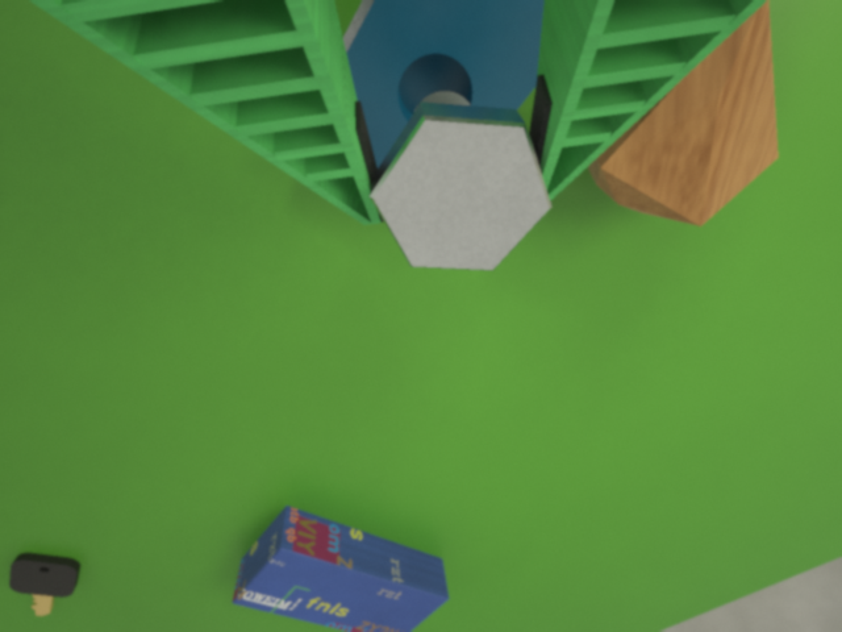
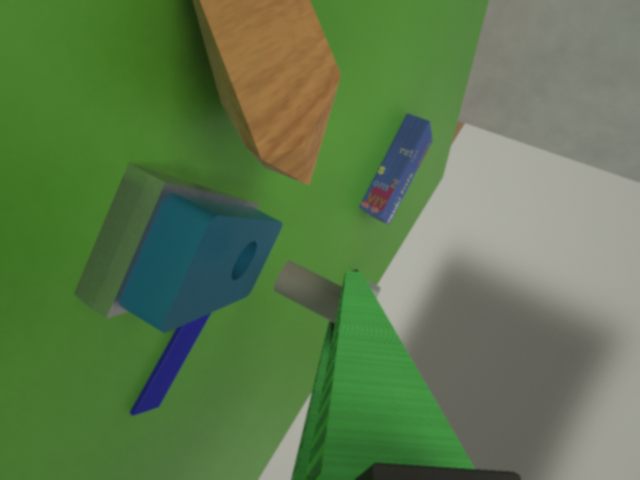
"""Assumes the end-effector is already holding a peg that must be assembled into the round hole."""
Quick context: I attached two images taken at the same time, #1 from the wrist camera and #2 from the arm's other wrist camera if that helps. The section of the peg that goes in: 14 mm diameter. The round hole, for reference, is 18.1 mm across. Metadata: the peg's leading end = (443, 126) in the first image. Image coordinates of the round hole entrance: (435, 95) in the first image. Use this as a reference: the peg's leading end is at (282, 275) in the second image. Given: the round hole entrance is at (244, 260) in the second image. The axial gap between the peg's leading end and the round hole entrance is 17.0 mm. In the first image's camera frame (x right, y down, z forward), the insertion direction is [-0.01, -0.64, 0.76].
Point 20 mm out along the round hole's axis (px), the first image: (438, 123)
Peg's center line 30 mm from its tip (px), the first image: (457, 184)
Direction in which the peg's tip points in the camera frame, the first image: [-0.04, -0.63, 0.77]
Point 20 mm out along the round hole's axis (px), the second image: (286, 283)
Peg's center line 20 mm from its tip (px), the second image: (326, 298)
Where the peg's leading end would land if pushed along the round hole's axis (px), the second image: (247, 256)
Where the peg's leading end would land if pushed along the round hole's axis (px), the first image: (440, 102)
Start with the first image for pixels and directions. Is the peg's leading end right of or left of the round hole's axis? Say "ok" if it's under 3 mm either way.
ok
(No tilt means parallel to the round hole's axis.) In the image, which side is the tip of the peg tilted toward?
Left
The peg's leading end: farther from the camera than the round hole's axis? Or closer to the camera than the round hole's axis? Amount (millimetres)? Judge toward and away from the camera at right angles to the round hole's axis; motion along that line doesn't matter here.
Farther, 1.7 mm
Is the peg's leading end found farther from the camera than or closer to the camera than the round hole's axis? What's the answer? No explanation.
Farther
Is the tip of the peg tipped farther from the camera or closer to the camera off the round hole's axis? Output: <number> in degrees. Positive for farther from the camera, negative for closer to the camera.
0
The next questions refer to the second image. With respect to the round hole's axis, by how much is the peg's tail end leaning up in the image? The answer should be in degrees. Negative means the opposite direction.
+1
